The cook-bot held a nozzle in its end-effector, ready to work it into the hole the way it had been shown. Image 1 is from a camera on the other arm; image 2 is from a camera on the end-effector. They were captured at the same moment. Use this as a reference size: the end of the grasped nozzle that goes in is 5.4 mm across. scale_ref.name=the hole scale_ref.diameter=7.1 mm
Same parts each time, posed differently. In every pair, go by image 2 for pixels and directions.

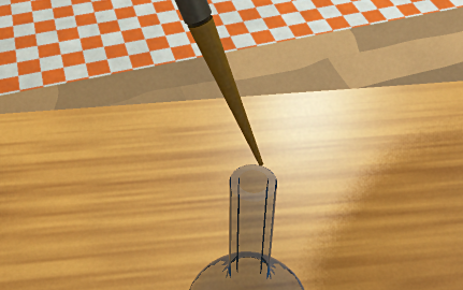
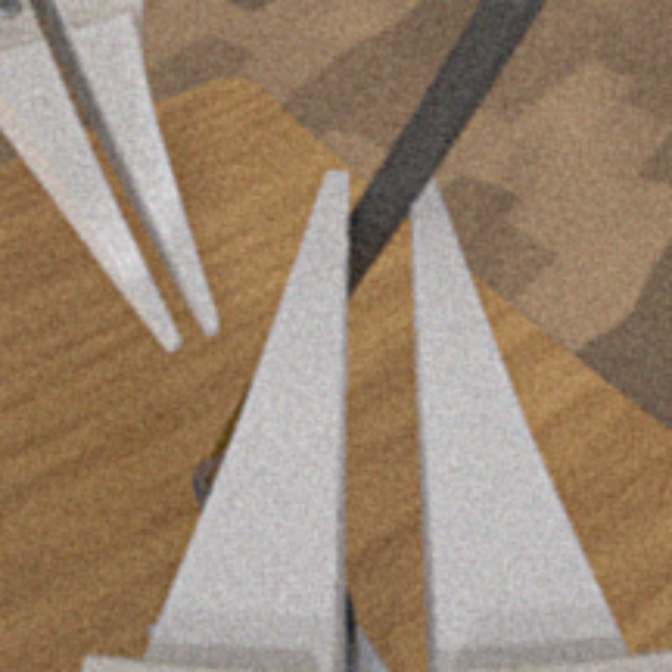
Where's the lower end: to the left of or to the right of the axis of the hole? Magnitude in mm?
2 mm left
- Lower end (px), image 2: (212, 458)
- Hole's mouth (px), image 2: (227, 478)

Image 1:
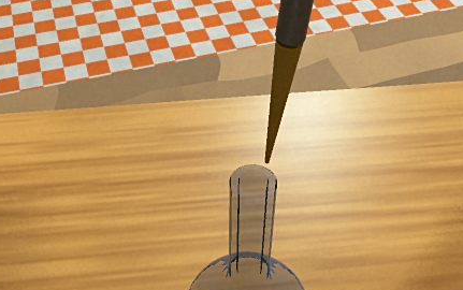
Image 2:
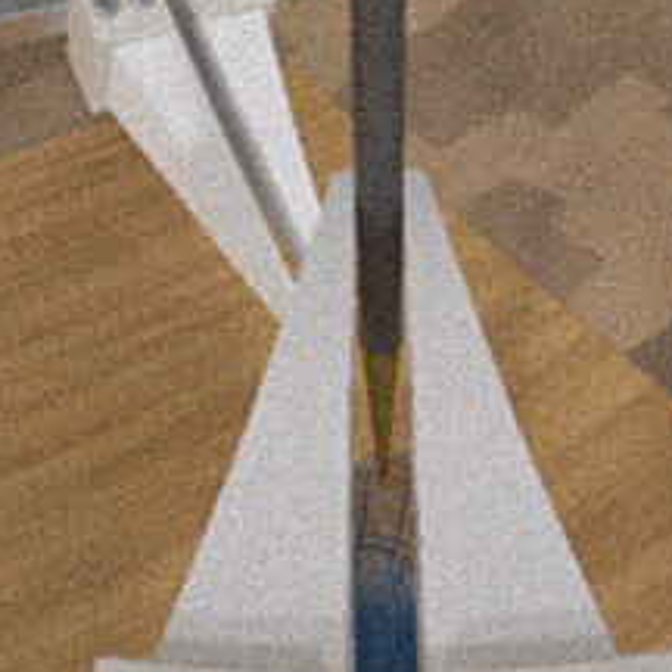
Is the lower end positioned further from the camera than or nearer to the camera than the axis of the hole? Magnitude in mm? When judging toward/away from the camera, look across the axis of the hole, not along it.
4 mm nearer
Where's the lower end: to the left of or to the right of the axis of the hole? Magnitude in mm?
1 mm left
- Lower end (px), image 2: (382, 480)
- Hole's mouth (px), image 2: (389, 475)

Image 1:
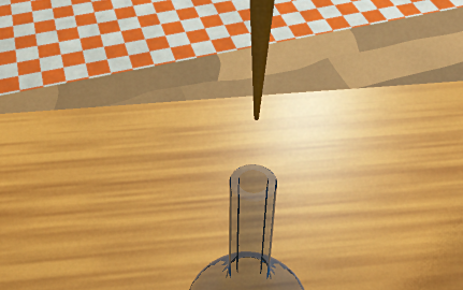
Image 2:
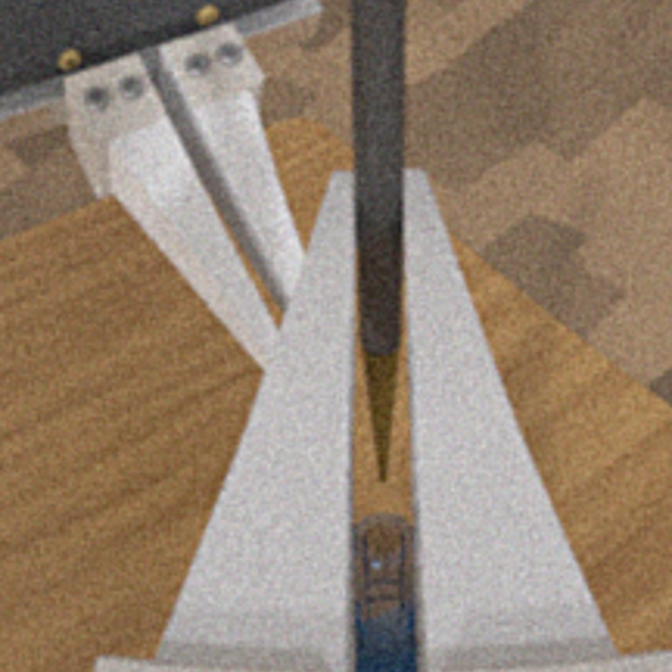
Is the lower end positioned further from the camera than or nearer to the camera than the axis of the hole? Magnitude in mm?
0 mm
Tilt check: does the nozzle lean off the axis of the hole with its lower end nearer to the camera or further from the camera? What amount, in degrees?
0 degrees
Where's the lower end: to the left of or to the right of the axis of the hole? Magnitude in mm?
0 mm
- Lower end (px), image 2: (382, 480)
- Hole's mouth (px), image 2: (383, 537)
